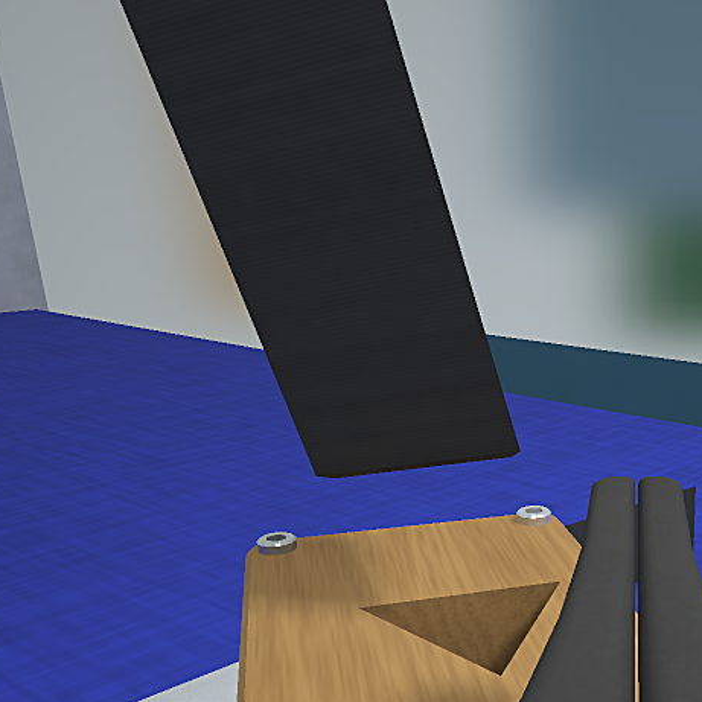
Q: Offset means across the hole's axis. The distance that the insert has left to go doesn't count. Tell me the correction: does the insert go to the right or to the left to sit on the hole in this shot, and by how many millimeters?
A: To the right, 3.2 millimeters

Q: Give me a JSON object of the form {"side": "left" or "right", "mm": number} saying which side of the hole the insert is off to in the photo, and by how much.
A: {"side": "left", "mm": 3.2}

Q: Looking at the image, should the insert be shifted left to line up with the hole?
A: No

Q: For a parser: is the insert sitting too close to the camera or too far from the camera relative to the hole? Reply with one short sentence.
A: It is too far from the camera.

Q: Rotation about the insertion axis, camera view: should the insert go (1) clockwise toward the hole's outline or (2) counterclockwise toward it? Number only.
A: 1

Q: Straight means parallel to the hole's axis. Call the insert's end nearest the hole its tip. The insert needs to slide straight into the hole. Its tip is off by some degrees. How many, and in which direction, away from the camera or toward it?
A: 4 degrees, away from the camera.

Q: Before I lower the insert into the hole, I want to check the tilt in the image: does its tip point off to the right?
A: Yes

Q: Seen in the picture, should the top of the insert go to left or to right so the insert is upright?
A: right
